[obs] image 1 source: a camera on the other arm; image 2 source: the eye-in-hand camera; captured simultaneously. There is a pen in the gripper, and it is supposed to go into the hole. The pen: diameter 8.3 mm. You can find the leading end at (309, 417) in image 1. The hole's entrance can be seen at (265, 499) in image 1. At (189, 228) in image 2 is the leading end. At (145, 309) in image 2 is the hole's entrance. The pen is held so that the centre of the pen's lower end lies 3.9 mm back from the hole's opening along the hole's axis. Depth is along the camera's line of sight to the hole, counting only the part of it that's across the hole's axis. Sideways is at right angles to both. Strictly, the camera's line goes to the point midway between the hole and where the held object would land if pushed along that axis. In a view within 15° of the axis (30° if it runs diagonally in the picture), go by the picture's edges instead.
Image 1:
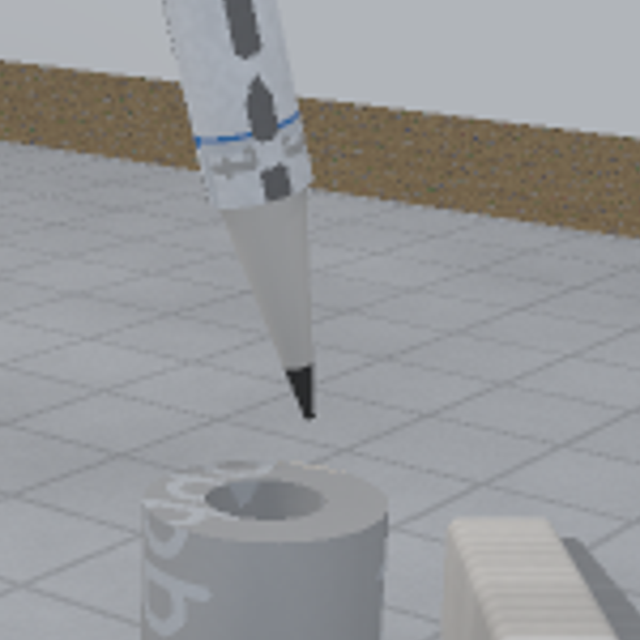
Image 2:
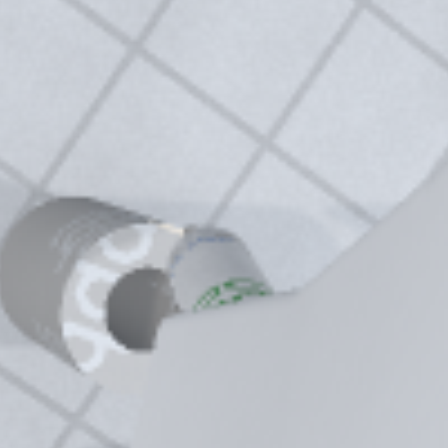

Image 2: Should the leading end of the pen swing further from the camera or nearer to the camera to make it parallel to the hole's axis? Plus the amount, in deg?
11° nearer
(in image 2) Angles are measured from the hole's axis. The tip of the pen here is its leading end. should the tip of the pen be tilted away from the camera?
no
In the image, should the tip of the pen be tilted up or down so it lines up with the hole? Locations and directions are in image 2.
down
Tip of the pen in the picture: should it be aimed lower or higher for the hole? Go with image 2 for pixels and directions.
lower
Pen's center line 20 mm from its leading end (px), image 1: (258, 181)
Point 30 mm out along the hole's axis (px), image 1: (279, 107)
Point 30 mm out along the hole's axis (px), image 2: (247, 359)
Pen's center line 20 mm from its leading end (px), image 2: (209, 270)
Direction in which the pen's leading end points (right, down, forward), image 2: [0.08, -0.29, 0.95]
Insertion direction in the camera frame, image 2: [-0.15, -0.20, 0.97]
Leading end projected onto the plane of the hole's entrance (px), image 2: (177, 224)
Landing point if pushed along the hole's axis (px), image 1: (307, 463)
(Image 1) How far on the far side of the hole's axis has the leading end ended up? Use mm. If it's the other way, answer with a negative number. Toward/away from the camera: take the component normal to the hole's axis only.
9
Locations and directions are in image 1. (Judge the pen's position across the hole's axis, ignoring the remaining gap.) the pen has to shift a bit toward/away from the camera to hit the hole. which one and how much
toward, 9 mm
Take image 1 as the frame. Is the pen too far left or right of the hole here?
right
